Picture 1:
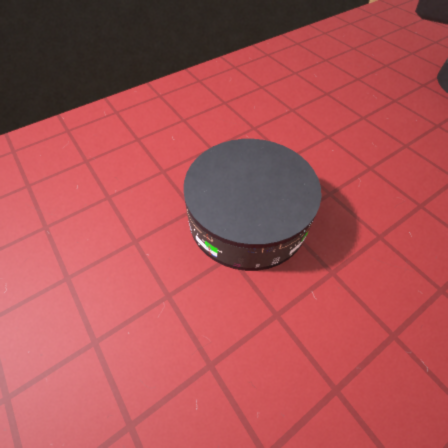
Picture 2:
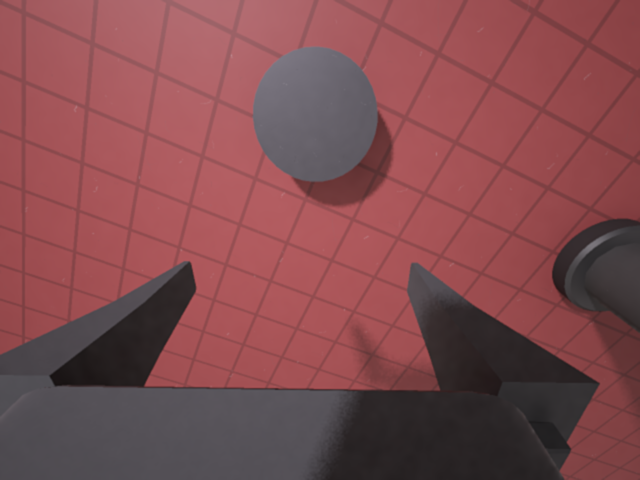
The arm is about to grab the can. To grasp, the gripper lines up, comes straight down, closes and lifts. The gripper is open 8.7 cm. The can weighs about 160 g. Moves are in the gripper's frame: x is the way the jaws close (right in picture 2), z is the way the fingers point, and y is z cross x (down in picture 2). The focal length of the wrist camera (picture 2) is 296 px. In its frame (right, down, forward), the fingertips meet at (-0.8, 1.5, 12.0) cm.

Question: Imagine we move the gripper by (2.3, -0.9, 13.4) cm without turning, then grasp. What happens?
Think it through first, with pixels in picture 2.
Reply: Open fingertips: (287, 177) and (396, 177)
Their height above the table: 1.7 cm
Way in: a finger hits the can at (284, 172).
Answer: A finger hits the can on the way in.
